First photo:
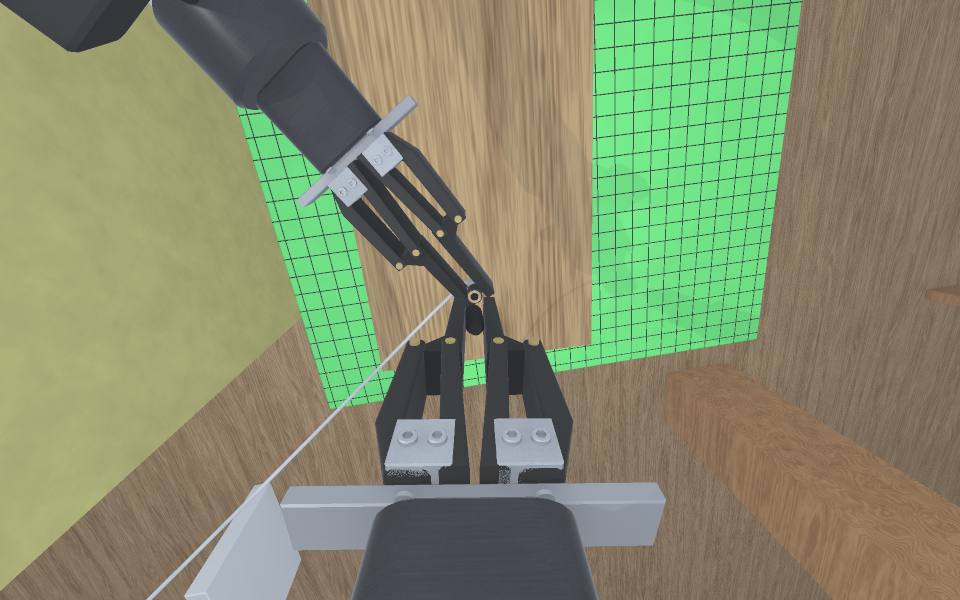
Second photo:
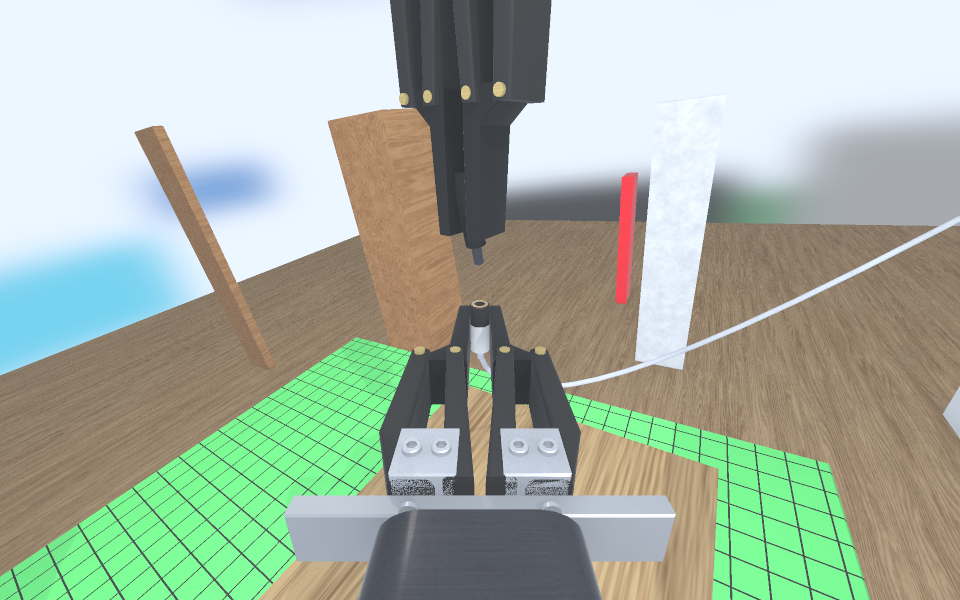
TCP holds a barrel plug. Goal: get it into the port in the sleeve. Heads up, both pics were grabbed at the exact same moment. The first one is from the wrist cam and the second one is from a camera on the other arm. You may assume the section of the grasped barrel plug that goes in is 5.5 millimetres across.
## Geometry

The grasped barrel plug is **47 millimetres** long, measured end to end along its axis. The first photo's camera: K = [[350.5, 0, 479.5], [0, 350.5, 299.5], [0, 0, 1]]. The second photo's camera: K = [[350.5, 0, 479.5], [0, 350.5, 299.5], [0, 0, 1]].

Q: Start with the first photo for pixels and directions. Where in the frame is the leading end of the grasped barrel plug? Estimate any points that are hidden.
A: [472, 308]
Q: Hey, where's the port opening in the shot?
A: [474, 296]
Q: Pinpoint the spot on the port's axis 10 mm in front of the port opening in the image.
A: [474, 302]
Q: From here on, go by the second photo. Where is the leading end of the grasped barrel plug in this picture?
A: [479, 263]
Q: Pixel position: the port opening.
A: [479, 303]
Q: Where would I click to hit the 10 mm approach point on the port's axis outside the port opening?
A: [479, 287]
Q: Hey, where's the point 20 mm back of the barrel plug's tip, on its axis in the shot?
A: [472, 227]
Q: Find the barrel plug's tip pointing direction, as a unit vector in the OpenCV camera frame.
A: [0.16, 0.83, 0.54]
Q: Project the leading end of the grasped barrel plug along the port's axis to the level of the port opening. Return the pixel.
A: [479, 305]
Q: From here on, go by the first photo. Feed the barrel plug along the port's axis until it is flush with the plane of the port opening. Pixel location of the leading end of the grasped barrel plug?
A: [473, 295]
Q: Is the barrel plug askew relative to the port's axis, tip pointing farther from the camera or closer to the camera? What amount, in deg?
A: 11° farther
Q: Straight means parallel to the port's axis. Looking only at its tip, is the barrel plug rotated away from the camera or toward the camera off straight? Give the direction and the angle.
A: Away from the camera, 11°
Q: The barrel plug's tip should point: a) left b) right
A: b
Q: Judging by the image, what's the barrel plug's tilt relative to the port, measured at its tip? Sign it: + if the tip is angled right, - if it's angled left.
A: -2°
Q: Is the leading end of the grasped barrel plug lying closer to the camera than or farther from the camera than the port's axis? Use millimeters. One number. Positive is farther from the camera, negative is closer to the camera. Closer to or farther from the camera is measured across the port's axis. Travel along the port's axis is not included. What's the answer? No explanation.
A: -1.2
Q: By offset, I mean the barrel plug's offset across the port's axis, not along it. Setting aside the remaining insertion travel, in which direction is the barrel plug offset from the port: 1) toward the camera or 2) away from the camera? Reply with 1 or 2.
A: 1
